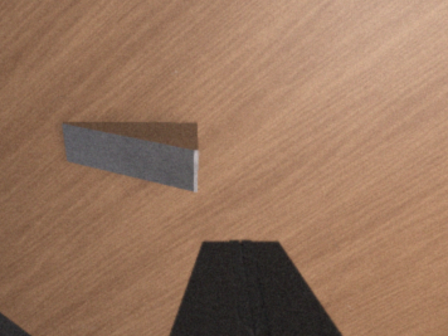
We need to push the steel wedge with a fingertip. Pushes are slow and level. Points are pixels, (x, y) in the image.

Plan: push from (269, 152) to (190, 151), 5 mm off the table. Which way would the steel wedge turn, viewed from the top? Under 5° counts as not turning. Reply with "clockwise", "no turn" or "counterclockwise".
no turn
